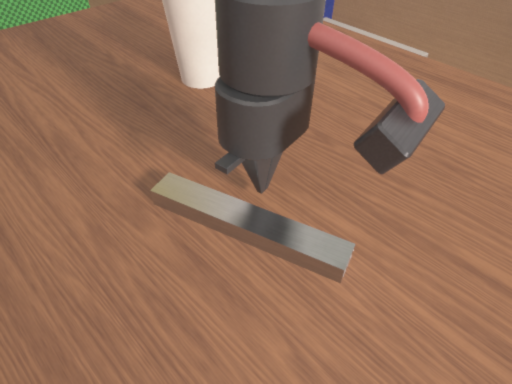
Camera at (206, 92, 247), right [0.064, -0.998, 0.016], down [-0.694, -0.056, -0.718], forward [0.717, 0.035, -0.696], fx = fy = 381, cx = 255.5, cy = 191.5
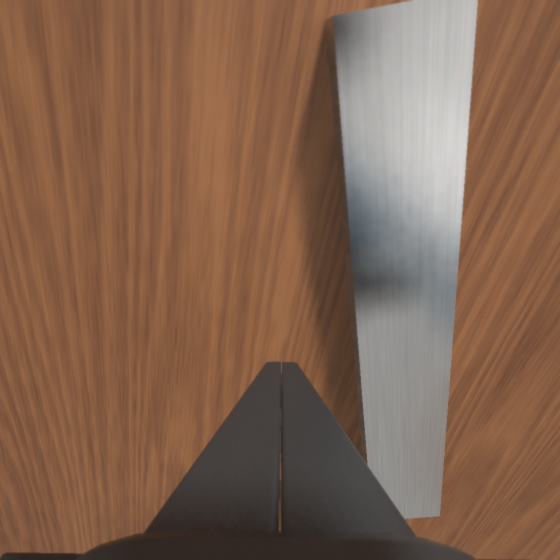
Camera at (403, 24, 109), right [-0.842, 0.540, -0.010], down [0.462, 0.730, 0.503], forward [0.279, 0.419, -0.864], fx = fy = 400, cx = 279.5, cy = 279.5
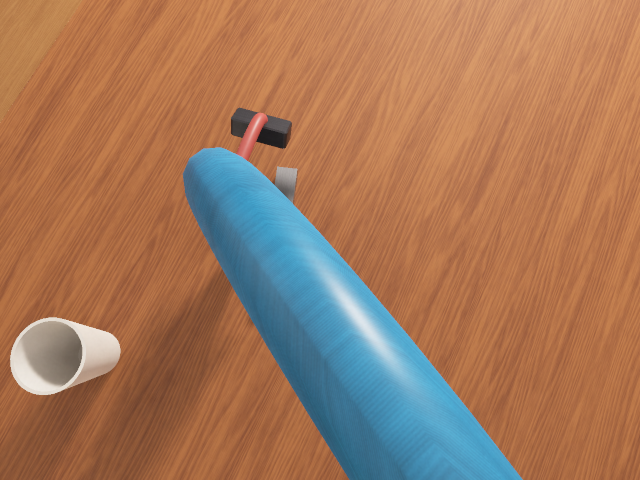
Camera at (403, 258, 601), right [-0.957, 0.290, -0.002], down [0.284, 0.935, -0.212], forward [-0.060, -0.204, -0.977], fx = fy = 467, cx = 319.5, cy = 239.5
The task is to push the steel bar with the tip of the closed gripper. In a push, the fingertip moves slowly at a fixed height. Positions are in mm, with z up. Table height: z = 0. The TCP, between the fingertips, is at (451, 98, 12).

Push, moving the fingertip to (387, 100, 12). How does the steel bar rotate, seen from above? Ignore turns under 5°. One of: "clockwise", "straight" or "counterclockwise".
clockwise

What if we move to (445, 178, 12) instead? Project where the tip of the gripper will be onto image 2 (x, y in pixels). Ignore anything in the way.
(401, 486)

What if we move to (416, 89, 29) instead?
(378, 333)
